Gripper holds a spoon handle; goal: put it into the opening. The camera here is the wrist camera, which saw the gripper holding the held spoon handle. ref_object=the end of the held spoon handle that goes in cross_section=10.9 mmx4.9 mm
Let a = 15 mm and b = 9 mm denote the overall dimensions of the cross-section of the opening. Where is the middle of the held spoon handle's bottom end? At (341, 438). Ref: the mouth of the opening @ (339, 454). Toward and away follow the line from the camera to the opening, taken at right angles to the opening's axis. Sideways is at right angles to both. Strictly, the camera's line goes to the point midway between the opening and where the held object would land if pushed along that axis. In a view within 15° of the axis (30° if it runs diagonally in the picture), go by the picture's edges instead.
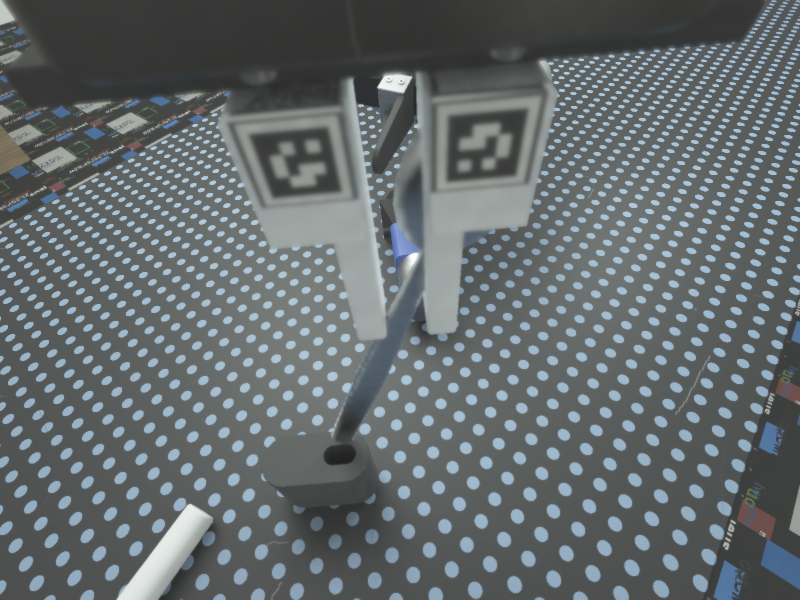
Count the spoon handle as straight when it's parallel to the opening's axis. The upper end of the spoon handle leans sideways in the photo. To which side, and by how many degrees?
Right, 17.6°

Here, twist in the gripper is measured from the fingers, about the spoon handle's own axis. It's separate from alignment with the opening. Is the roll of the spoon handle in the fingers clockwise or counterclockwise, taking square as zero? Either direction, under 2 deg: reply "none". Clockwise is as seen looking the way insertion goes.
none

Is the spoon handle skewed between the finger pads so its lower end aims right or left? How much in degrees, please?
left, 19.7 deg

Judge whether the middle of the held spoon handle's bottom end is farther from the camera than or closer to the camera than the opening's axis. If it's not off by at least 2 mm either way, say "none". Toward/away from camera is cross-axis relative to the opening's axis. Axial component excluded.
farther
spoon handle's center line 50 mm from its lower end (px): (365, 389)
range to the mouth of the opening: 20.7 cm
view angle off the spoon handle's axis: 22.5 deg
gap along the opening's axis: 2.4 mm
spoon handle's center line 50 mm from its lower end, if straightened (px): (318, 391)
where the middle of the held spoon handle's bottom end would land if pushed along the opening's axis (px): (342, 440)
